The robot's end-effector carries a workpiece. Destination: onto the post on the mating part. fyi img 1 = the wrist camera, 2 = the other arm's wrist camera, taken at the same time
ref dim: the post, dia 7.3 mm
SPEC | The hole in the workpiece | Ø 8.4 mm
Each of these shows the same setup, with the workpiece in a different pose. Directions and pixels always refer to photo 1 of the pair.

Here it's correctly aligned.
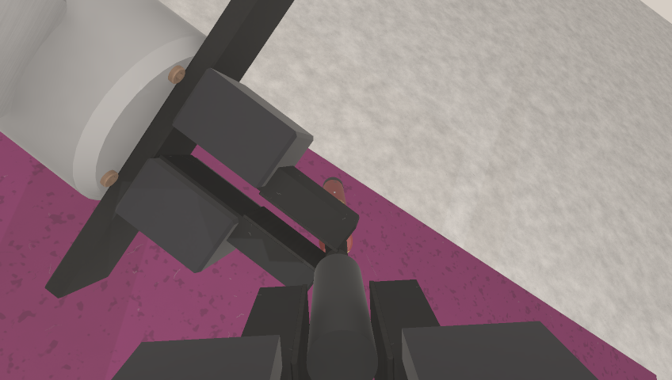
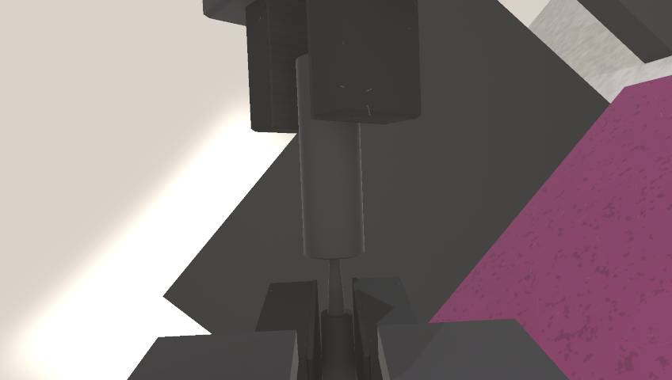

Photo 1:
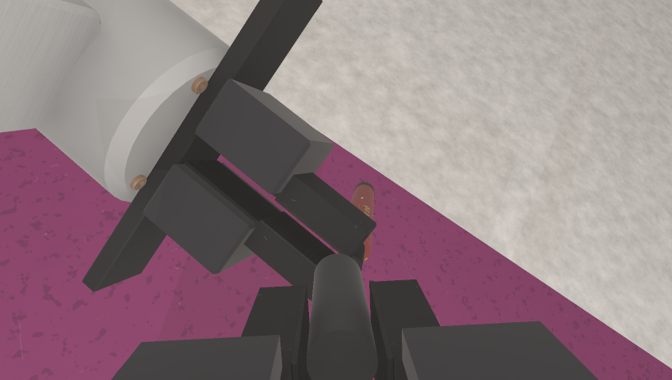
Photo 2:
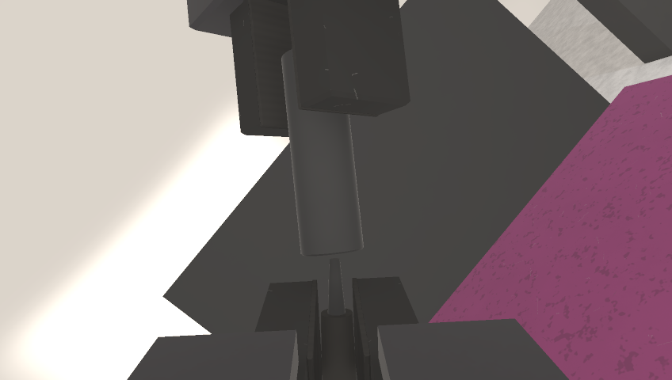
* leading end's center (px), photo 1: [337, 275]
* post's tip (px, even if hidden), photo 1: [348, 281]
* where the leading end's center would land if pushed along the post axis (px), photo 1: [338, 272]
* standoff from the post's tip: 2 mm

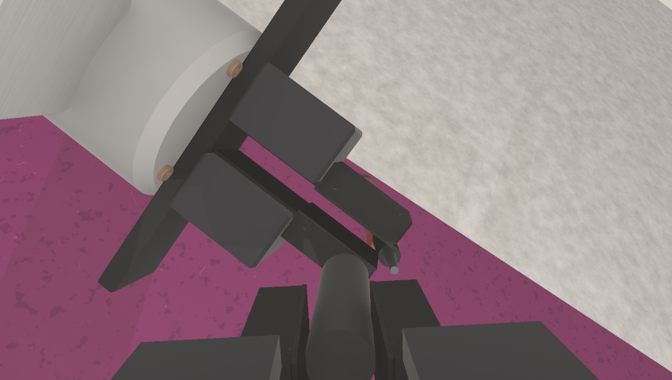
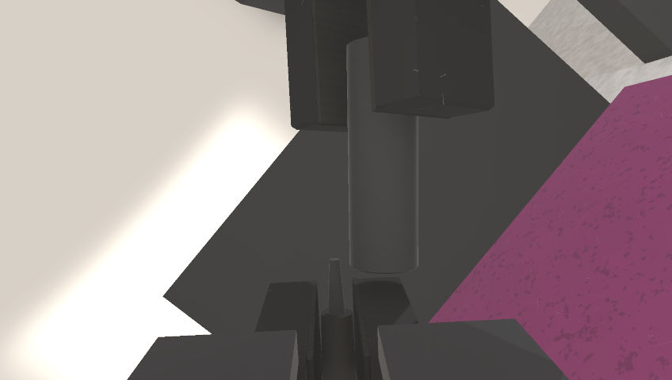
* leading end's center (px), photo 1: [344, 275]
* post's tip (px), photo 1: [394, 270]
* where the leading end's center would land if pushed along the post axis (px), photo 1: [344, 275]
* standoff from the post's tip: 0 mm
